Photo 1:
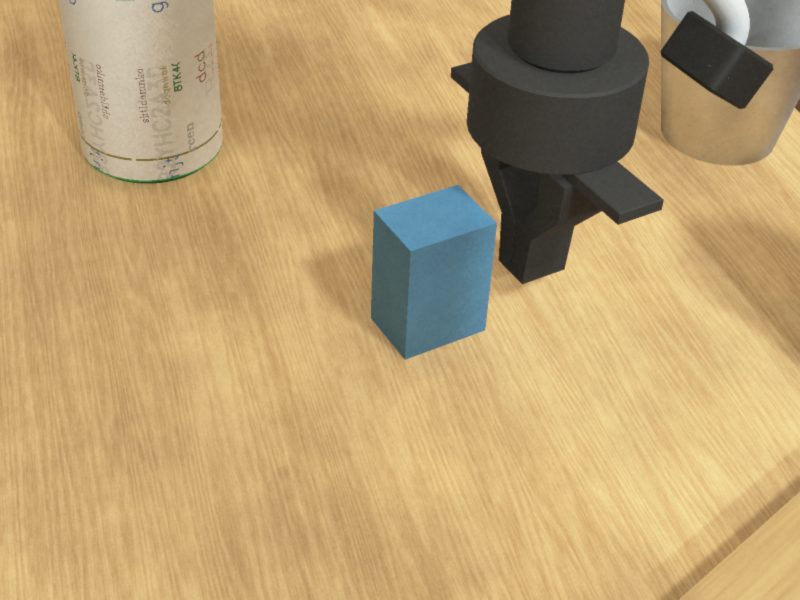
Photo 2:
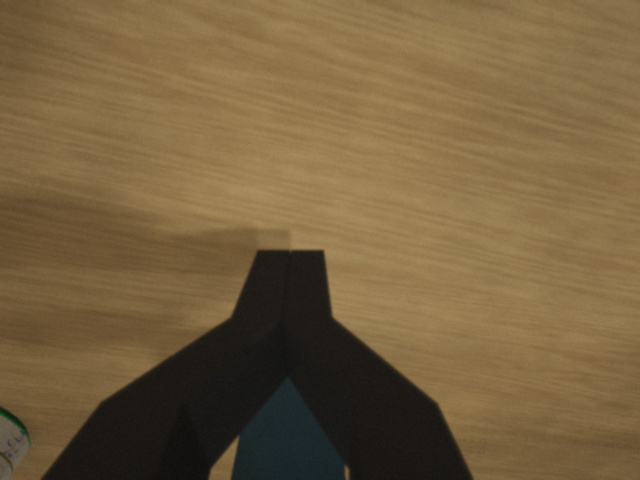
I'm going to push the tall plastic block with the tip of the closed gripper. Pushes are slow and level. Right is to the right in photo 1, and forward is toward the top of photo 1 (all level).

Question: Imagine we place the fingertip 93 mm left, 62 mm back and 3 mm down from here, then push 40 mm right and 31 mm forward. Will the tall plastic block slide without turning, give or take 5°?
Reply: Yes.
